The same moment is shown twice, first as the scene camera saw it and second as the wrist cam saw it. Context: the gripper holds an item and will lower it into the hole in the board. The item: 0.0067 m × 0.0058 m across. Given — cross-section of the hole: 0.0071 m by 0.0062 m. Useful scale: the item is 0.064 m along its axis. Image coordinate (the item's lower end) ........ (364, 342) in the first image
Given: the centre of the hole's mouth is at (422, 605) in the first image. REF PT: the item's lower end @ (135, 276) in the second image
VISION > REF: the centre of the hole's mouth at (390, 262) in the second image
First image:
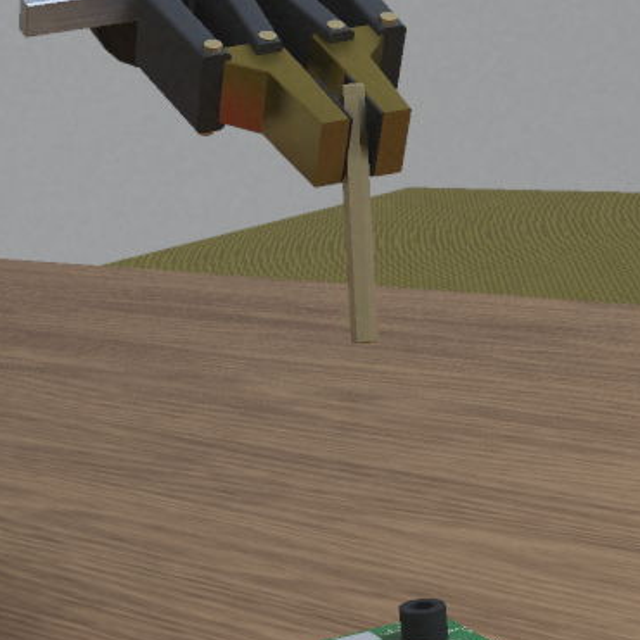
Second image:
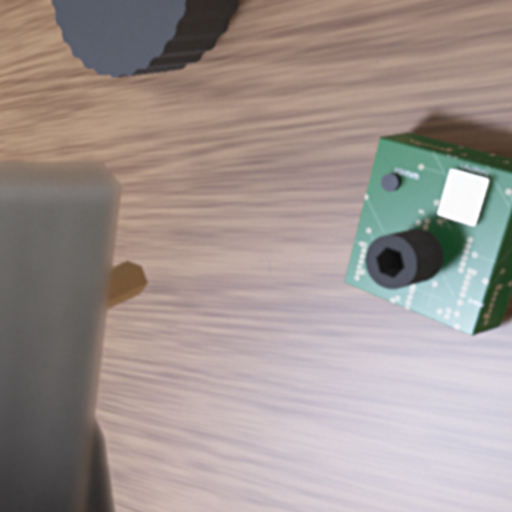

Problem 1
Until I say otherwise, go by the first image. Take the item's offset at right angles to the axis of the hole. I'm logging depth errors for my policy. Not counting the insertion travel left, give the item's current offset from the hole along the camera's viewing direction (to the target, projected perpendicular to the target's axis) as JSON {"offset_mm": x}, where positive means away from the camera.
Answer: {"offset_mm": -5.6}
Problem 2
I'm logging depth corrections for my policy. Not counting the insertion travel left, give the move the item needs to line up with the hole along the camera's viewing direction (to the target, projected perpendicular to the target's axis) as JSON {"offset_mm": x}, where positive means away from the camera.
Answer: {"offset_mm": 5.6}
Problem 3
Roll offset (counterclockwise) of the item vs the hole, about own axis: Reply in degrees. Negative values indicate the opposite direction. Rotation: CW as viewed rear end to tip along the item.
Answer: +1
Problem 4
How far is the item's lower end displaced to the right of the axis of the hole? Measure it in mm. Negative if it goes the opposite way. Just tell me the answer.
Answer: -8.1
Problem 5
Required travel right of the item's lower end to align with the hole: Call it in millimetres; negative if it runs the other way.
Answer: +8.1
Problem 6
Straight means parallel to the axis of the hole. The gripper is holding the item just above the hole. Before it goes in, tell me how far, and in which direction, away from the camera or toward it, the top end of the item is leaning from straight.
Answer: 9 degrees, away from the camera
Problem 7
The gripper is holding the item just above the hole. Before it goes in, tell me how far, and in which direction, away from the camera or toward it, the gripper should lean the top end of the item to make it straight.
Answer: 9 degrees, toward the camera
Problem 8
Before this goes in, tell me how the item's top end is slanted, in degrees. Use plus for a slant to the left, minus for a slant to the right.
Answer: -2°
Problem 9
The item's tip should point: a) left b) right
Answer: b
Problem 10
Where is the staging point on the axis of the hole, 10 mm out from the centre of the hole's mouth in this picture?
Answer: (418, 569)
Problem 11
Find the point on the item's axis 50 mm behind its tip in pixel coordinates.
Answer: (353, 140)
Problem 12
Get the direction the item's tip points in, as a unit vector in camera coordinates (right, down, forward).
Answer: [0.07, 0.99, 0.13]
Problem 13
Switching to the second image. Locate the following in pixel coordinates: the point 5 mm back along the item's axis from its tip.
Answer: (116, 285)
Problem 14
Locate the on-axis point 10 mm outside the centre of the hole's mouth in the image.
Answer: (359, 270)
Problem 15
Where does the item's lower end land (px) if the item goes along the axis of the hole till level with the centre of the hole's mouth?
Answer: (394, 217)
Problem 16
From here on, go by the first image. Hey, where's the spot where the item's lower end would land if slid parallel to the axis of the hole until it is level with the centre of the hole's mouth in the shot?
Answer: (391, 615)
